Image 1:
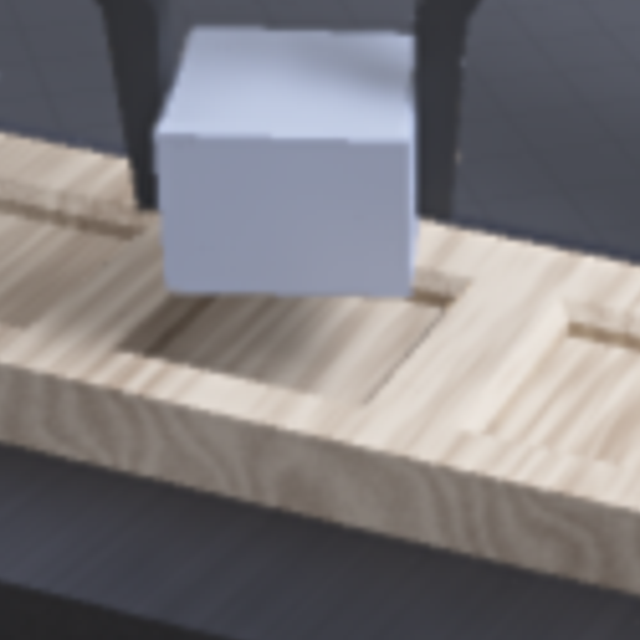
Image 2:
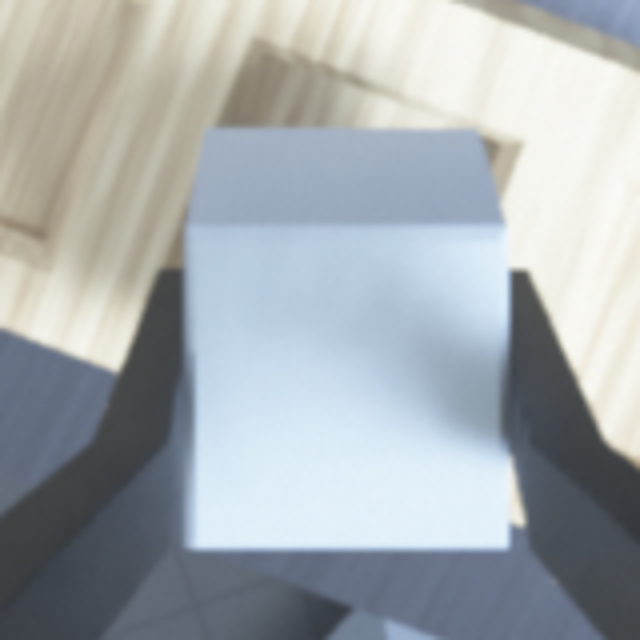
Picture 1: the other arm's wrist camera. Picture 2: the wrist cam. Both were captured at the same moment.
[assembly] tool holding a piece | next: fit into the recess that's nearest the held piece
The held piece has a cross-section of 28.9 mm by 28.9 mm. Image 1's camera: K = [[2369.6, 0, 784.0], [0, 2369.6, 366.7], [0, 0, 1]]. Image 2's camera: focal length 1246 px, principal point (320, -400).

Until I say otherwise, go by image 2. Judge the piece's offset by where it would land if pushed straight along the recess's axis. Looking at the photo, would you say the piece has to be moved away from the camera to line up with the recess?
Yes
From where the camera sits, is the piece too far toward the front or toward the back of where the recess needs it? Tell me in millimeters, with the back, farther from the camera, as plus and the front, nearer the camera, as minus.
-1.2 mm
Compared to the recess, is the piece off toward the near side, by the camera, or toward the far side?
Toward the near side, 1.2 mm.
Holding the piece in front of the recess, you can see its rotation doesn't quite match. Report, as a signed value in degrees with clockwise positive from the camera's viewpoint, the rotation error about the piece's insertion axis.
-21 degrees
